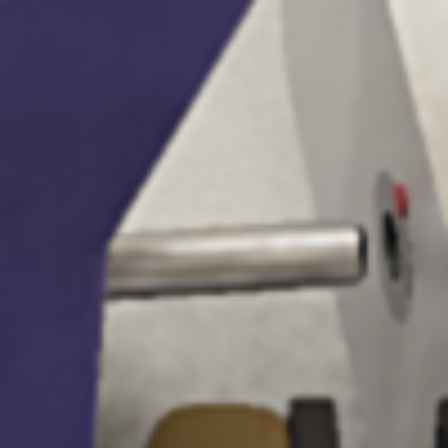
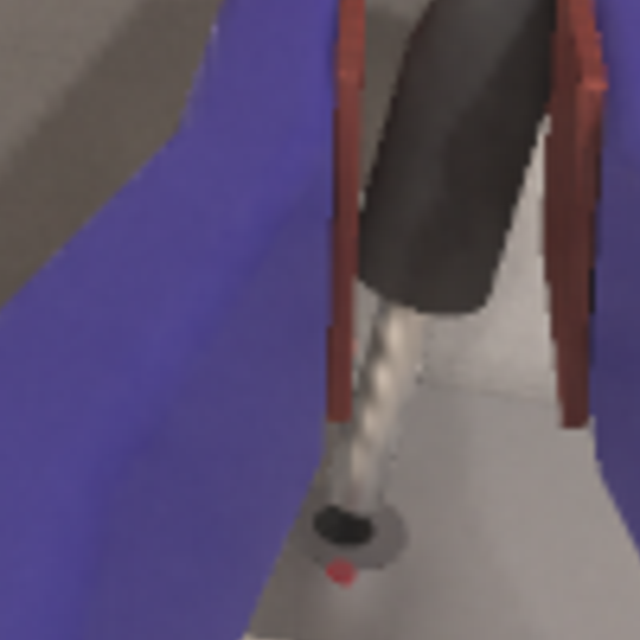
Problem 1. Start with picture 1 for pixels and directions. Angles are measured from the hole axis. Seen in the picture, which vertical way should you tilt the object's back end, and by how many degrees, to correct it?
Down, 3°
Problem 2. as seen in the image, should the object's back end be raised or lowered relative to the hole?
it should be lowered.
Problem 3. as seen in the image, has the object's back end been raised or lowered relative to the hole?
it's been raised.
